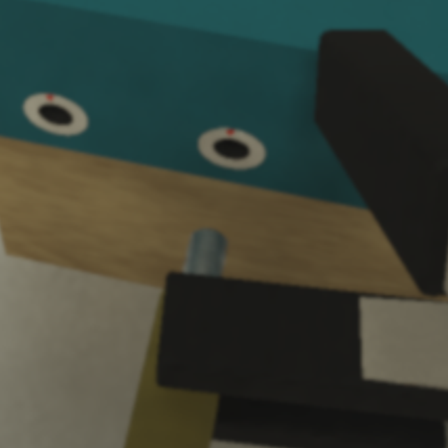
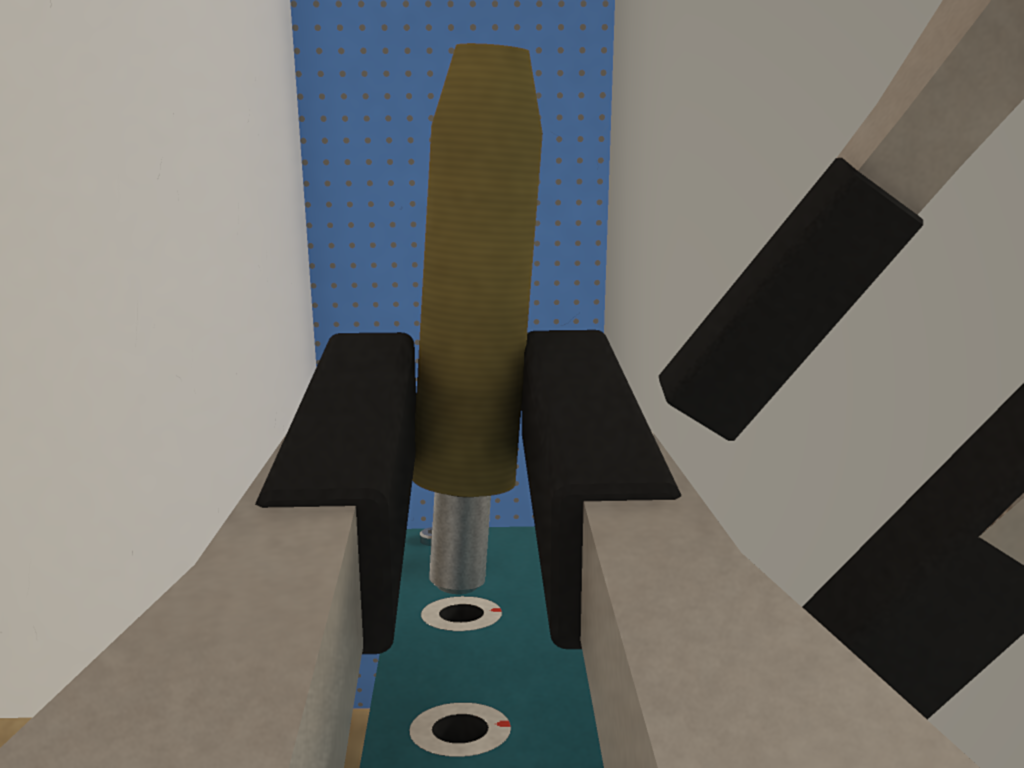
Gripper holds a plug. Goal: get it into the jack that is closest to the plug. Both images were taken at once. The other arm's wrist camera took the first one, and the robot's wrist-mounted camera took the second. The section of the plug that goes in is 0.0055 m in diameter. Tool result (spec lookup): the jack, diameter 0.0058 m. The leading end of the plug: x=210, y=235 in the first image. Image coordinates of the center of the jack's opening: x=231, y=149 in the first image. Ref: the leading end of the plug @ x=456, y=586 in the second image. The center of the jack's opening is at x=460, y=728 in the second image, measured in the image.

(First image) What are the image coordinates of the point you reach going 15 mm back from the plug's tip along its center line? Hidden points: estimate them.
x=190, y=331

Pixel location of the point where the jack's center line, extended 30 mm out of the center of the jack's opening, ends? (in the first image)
x=194, y=334

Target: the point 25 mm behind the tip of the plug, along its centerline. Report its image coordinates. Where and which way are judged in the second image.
x=473, y=337

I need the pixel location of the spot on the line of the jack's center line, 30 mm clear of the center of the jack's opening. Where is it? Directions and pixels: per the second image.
x=454, y=443

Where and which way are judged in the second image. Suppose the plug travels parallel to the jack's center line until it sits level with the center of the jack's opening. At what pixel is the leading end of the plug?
x=459, y=725

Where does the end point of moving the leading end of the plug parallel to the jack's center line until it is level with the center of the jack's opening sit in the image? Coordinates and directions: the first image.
x=228, y=148

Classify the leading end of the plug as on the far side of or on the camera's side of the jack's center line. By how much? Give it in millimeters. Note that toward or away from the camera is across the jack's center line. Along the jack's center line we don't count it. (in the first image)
0 mm

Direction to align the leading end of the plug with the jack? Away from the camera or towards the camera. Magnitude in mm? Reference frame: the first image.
0 mm

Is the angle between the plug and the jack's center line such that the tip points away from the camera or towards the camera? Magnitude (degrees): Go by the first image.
4.6° away
